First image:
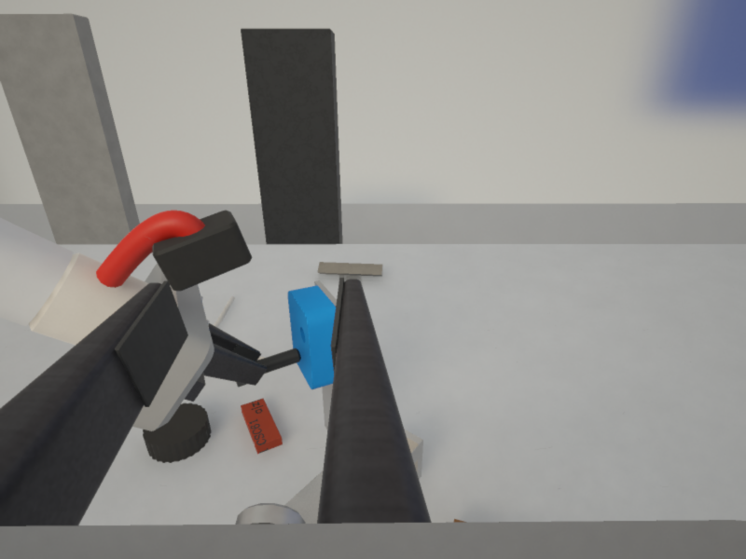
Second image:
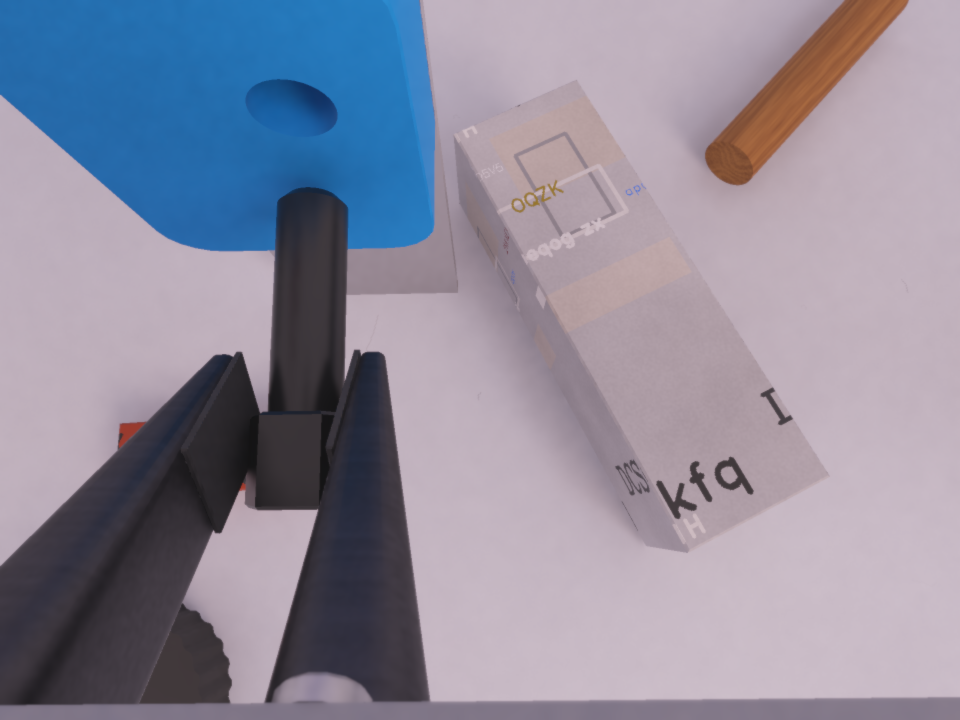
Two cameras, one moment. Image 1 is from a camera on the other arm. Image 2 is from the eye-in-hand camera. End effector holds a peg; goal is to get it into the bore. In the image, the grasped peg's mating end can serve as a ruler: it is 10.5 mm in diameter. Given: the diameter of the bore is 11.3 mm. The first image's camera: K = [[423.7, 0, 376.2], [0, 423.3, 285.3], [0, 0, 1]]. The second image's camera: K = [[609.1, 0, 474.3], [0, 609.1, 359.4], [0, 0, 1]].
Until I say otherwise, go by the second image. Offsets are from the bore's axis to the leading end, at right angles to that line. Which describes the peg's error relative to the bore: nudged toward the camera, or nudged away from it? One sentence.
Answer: It's nudged away from the camera.

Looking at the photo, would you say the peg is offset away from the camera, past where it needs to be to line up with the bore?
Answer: Yes

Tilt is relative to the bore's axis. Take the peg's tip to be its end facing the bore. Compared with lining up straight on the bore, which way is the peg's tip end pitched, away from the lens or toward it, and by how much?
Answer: Toward the lens, 4°

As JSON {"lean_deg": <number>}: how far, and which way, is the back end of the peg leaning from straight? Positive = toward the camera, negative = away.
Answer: {"lean_deg": -4}

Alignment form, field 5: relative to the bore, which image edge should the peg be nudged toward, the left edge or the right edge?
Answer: Left edge
